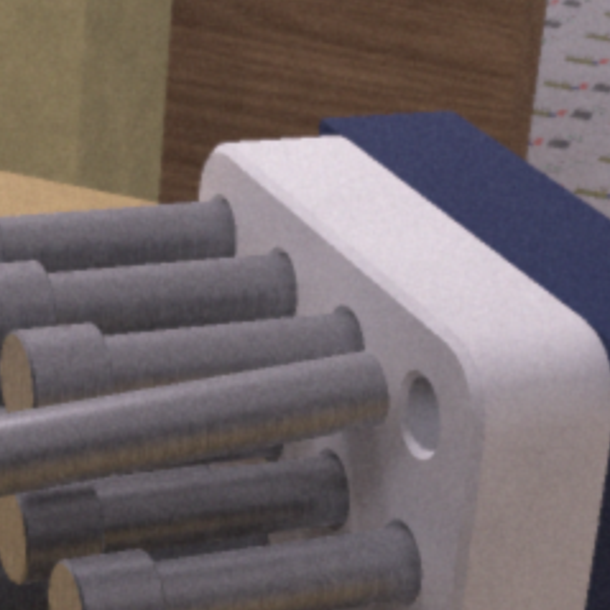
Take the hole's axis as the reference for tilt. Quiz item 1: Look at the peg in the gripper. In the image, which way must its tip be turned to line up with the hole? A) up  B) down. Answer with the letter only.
B

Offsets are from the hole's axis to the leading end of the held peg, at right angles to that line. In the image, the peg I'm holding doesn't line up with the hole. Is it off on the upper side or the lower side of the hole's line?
upper

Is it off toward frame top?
Yes

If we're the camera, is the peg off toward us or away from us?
toward us

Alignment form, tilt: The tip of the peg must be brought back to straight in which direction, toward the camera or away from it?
The tip must be brought back 3° away from the camera.

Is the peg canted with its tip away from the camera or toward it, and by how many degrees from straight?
Tip toward the camera, 3°

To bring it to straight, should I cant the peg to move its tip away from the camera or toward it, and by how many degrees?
Tip away from the camera, 3°
